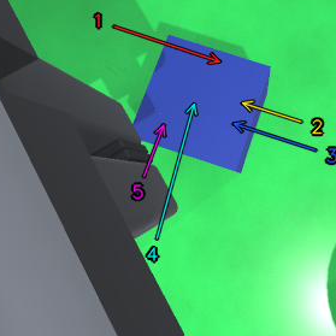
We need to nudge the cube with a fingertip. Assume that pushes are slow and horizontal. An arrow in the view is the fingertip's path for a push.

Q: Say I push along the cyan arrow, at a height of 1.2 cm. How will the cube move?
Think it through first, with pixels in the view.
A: The push goes from (156, 238) to (194, 104).
In the view, it goes mostly up.
The center of mass is at (208, 111). Projected to the push's height, it's at (211, 115).
The push's line passes left of the center of mass.
Pushing up, left of the center of mass, turns it clockwise.
Answer: It slides, and turns clockwise by about 45° (seen from above).
